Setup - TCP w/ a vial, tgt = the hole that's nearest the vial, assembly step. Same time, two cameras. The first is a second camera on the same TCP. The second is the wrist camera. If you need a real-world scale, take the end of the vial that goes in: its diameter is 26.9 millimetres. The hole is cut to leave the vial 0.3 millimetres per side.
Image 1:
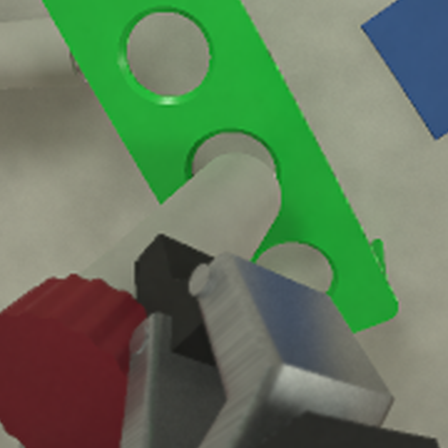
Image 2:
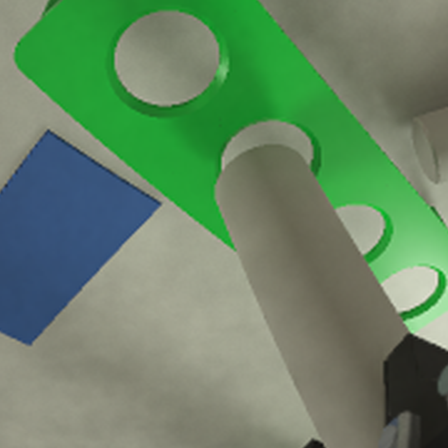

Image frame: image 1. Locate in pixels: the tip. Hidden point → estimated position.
(239, 194)

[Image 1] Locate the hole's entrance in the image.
(232, 174)

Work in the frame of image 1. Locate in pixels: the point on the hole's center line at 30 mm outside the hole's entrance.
(214, 216)

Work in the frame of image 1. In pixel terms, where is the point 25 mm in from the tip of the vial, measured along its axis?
(213, 224)

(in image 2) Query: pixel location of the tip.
(261, 182)

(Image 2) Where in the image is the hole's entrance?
(269, 164)

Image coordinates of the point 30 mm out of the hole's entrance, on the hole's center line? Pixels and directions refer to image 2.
(291, 233)

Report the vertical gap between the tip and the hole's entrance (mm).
9.8

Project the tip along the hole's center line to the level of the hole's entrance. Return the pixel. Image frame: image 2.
(255, 161)

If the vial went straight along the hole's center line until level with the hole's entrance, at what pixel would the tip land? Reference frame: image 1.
(243, 181)

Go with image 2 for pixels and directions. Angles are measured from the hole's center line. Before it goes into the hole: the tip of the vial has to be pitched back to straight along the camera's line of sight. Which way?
Away from the lens

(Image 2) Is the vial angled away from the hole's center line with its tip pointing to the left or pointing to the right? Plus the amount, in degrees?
7 deg left

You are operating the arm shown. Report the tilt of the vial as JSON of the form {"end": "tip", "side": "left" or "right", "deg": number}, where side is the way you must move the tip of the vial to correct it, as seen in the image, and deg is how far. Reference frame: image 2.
{"end": "tip", "side": "right", "deg": 7}

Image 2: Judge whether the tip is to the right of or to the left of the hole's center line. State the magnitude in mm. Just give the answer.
3.5 mm left

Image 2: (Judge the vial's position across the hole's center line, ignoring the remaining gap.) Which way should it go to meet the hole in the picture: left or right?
Right

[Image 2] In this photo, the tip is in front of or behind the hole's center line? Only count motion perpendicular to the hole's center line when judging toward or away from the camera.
in front

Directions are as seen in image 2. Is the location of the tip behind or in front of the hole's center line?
in front
